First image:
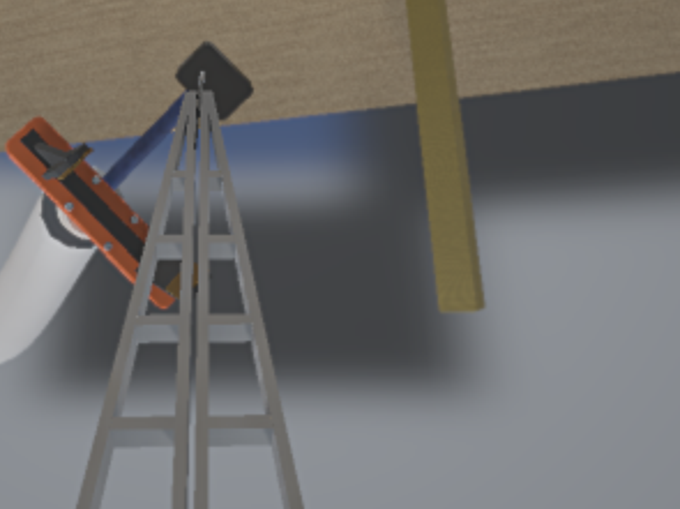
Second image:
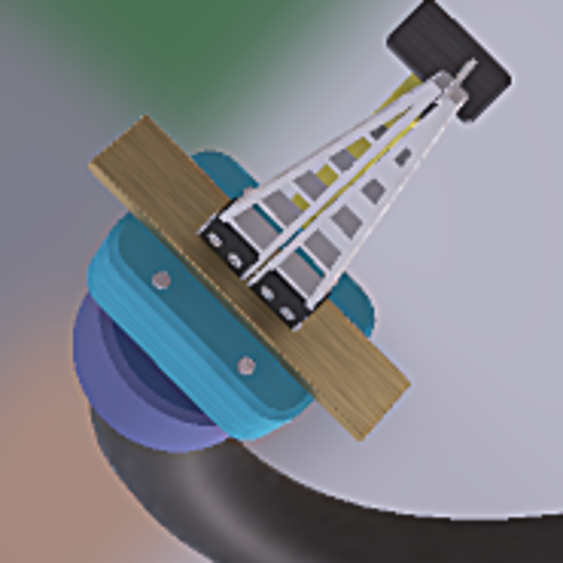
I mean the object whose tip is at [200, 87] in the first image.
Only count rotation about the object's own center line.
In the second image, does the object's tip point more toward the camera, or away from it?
toward
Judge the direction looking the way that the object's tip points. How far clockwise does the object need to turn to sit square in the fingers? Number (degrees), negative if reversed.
-7
